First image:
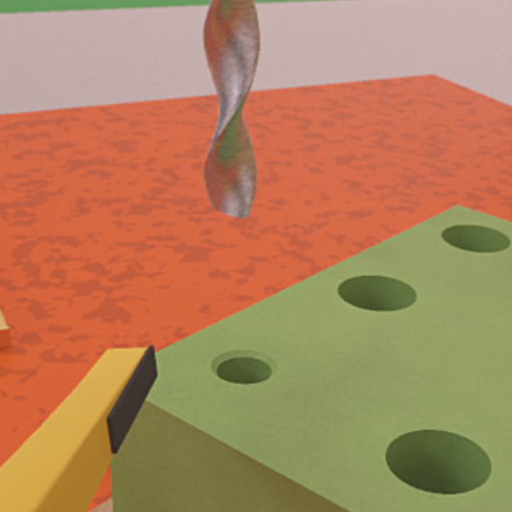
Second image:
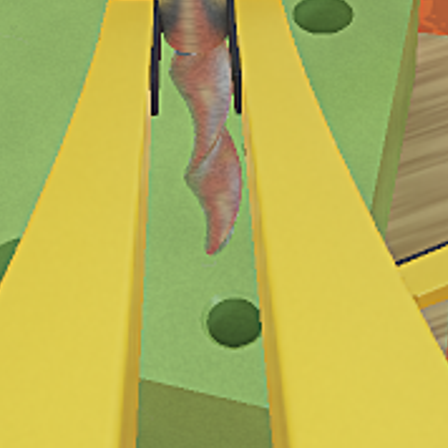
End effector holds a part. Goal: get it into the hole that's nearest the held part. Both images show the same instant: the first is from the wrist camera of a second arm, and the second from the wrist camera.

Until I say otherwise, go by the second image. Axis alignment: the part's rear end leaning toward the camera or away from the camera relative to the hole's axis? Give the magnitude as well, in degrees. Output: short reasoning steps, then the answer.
If it were straight, the part would be seen about 37° from end-on
It's seen about 37° from end-on
Its rear end leans 37 - 37 = 0°
Answer: 0°
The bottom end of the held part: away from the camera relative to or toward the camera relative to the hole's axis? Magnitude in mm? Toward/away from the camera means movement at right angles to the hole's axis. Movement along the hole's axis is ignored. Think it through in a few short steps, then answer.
The second image: leading end at (219, 233), hole at (234, 318)
The first image: leading end at (229, 209), hole at (244, 366)
Let g be the gap along the axis, d the offset away from the second image's camera, and s the offset to the right in the second image
s ≈ -0.9 mm
In the second image it looks 13.0 mm out along the axis: 0.54 g + 0.84 d = 13.0
In the first image it looks 26.1 mm out along the axis: 0.85 g - 0.19 d - 0.48 s = 26.1
Solving: g = 29.4 mm, d = -3.4 mm
Answer: toward, 3.4 mm
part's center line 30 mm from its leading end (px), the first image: (231, 24)
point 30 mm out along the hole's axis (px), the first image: (247, 211)
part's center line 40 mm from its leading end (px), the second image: (198, 49)
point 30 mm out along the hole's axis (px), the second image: (222, 212)
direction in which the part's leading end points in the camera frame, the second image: [0.11, 0.76, 0.64]
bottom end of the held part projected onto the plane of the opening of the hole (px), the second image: (231, 337)
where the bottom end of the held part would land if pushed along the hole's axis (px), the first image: (228, 360)
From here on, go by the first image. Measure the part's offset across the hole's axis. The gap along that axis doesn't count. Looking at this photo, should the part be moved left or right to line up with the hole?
It should be moved right.
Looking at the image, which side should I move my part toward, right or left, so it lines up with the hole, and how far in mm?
Right, 3.0 mm
